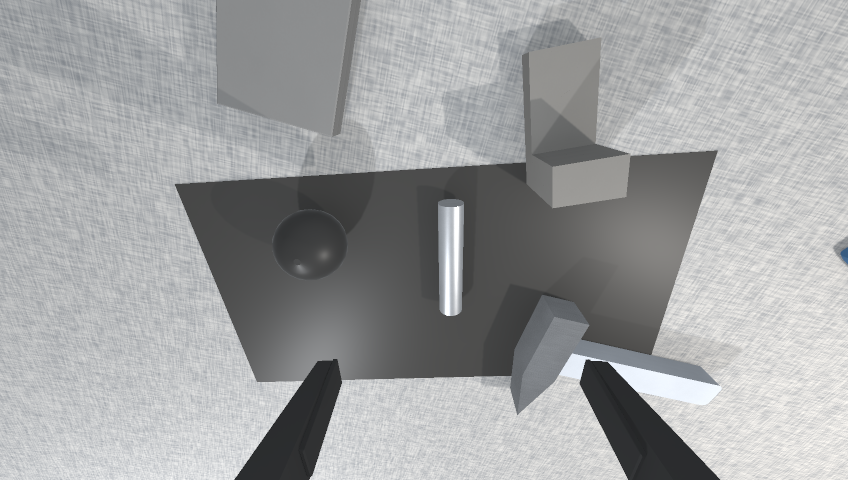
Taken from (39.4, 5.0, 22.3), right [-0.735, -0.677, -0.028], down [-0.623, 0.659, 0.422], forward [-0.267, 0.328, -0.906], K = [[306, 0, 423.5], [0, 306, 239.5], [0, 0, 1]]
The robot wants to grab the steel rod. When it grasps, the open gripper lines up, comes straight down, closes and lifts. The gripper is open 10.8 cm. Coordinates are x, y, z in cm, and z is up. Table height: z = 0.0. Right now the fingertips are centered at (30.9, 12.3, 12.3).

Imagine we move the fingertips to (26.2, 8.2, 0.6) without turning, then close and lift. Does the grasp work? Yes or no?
No
